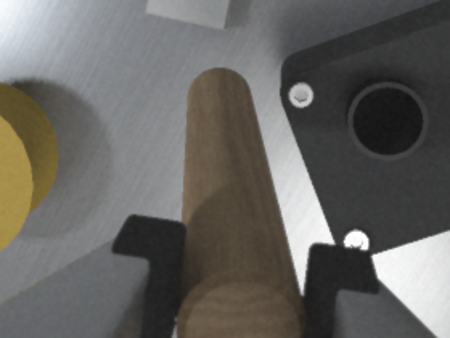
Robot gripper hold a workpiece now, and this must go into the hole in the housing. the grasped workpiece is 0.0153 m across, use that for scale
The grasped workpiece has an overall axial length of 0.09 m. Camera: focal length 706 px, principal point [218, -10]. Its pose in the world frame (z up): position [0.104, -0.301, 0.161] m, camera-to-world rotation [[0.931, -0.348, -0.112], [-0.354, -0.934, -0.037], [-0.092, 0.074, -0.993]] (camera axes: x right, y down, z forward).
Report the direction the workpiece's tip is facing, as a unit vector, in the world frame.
[-0.08, 0.12, -0.99]
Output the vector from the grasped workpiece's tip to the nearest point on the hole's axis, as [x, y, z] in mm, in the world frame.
[35.5, -19.7, 0.0]
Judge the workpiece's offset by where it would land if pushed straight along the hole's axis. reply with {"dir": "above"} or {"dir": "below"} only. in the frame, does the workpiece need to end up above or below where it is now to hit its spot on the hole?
{"dir": "below"}
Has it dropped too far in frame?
No
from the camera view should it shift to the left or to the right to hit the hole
to the right
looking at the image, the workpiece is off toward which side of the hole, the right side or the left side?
the left side
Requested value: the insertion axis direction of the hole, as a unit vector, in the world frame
[0.00, 0.00, -1.00]
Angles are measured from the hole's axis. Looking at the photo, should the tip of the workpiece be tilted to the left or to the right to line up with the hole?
To the right.
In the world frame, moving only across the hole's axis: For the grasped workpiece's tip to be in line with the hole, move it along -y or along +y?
-y
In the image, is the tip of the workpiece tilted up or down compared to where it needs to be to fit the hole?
up
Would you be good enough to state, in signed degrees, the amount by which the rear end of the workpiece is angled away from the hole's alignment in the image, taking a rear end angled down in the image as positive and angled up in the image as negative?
+5°
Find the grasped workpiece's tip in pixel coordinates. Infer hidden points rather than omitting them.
[219, 97]
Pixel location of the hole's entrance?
[387, 121]
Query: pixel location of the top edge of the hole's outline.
[388, 87]
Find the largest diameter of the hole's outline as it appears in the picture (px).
70 px
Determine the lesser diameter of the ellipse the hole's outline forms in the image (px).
68 px
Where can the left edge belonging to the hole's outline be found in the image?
[352, 120]
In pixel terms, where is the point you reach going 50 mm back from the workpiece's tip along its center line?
[228, 186]
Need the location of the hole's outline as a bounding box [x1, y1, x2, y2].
[352, 87, 423, 155]
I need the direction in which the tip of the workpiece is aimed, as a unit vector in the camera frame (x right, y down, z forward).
[-0.03, -0.15, 0.99]
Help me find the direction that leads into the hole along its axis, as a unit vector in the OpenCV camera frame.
[0.09, -0.07, 0.99]
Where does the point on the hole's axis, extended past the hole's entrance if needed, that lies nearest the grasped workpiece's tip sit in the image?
[389, 125]
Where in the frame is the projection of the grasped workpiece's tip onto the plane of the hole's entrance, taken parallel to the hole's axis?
[220, 94]
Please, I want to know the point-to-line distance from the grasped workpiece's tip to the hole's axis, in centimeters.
4.06 cm
